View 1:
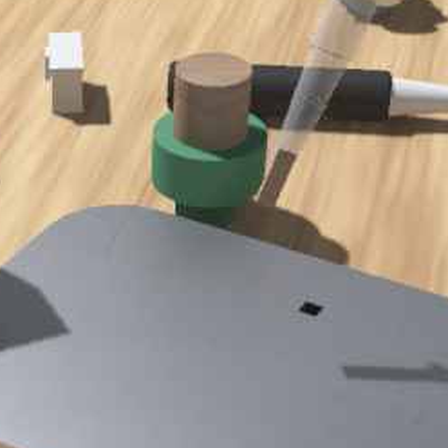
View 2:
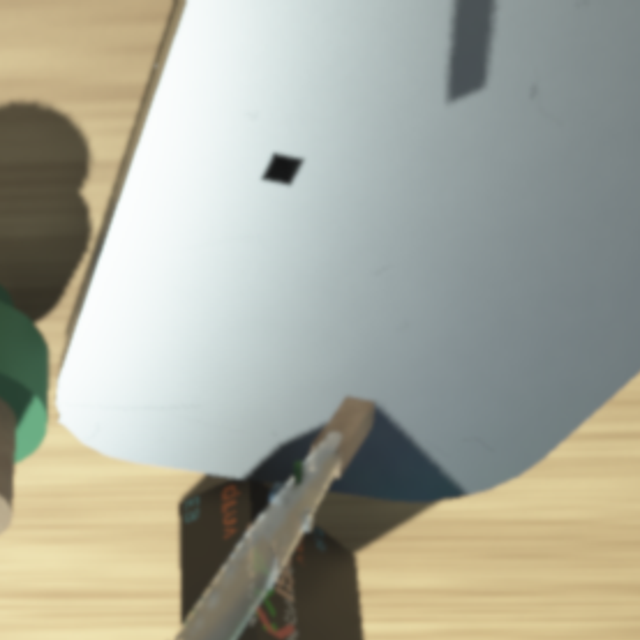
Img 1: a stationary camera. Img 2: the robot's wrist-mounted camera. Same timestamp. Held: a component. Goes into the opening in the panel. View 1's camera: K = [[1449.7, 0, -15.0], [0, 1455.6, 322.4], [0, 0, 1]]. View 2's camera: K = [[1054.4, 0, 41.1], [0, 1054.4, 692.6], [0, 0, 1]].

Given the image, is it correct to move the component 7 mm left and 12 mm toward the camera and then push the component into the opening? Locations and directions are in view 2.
No. Tilt the component's rear end 23.6 degrees right and 23.6 degrees away from the camera, pivoting on its tip. Turn it 24.7 degrees clockwise, as seen from its rear end. Then make that move, and slide it straight in.
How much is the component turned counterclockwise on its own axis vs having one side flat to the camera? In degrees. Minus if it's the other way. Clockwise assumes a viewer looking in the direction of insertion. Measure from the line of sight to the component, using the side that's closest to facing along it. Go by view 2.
23.9
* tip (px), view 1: [263, 205]
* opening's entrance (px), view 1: [311, 308]
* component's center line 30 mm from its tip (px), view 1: [327, 60]
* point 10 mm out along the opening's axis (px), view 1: [315, 269]
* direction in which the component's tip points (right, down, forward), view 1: [-0.37, 0.91, 0.21]
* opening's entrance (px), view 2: [282, 169]
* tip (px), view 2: [359, 410]
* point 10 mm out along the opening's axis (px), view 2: [287, 229]
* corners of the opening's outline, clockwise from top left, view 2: [274, 153], [303, 159], [290, 184], [261, 179]
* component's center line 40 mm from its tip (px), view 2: [222, 614]
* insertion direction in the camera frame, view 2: [0.03, -0.92, 0.38]
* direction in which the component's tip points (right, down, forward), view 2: [0.52, -0.67, 0.53]
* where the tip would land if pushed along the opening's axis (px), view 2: [341, 231]
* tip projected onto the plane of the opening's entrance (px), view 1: [254, 326]
